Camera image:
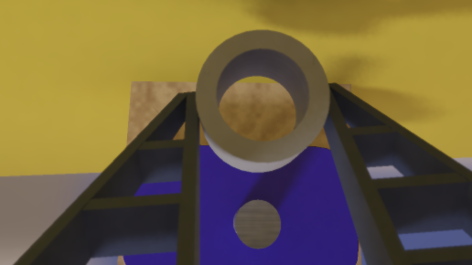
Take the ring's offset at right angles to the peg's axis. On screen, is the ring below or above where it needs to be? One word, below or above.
above

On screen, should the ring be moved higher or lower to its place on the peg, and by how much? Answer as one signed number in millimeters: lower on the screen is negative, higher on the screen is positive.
-19 mm

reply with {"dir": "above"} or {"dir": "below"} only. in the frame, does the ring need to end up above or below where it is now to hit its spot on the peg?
{"dir": "below"}
